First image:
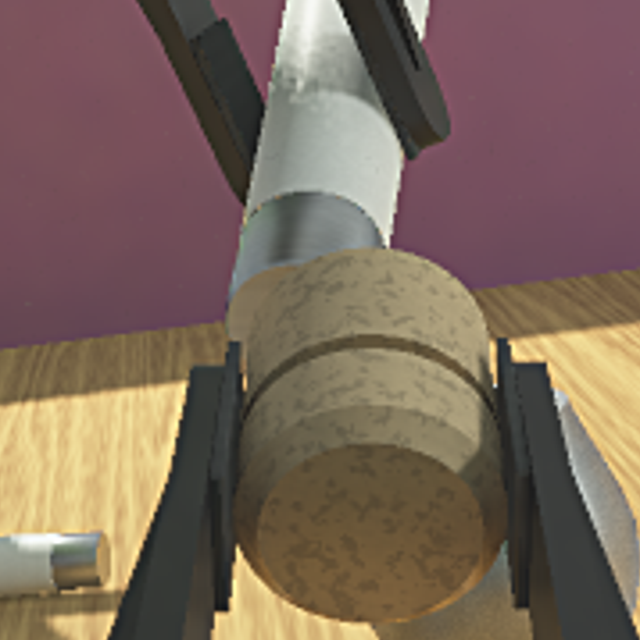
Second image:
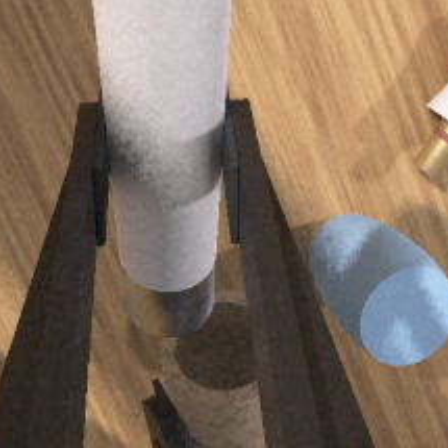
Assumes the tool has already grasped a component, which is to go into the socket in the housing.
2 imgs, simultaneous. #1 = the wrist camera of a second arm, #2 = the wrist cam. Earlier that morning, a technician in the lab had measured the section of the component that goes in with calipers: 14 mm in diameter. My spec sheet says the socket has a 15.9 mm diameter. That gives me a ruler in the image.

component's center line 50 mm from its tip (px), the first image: (345, 67)

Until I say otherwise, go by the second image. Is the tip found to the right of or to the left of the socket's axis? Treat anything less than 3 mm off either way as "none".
left

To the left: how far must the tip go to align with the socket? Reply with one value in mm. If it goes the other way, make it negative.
-7
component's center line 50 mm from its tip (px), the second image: (163, 60)
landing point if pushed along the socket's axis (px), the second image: (175, 341)
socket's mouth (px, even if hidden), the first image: (368, 350)

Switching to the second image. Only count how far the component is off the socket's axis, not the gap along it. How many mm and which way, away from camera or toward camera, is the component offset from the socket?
2 mm away from the camera.

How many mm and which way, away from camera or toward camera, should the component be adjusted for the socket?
2 mm toward the camera.
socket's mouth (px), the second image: (223, 344)

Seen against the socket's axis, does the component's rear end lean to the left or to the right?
right

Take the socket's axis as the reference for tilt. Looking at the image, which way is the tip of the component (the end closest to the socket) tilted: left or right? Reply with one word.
left
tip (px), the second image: (168, 300)
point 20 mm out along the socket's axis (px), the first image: (366, 232)
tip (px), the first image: (299, 325)
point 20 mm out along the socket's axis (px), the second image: (212, 264)
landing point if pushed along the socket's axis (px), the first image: (295, 393)

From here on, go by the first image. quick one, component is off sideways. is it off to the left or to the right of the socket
to the left

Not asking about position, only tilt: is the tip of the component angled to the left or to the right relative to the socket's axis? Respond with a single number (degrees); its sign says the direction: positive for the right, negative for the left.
-4.6

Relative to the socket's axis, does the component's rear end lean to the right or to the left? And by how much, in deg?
right, 4.6 degrees
